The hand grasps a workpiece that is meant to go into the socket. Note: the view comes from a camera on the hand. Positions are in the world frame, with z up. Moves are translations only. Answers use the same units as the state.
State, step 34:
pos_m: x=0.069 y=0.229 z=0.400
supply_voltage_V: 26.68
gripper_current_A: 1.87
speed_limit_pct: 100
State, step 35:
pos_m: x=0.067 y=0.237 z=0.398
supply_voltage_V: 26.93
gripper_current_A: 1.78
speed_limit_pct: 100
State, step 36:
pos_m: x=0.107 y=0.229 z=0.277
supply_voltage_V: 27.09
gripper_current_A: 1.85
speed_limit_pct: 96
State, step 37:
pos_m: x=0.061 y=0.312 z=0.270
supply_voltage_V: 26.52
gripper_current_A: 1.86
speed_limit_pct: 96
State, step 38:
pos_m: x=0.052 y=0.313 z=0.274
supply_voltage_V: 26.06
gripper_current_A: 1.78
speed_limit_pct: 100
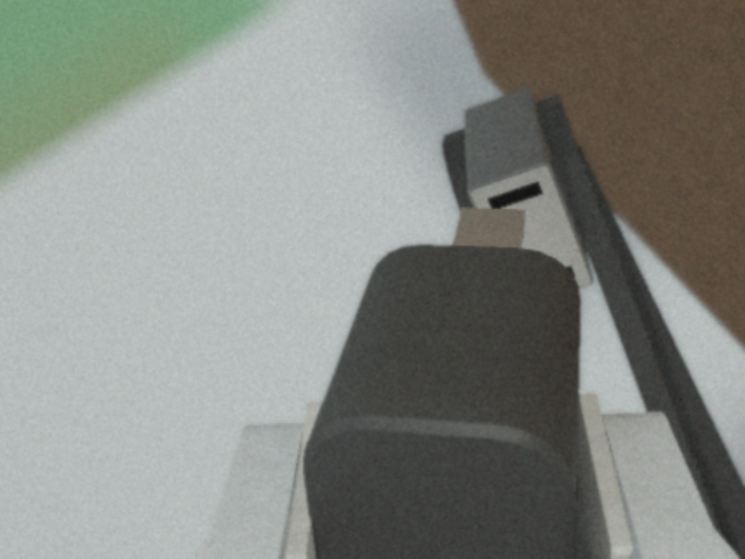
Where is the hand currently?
x=0.052 y=0.313 z=0.274

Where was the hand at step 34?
x=0.069 y=0.229 z=0.400
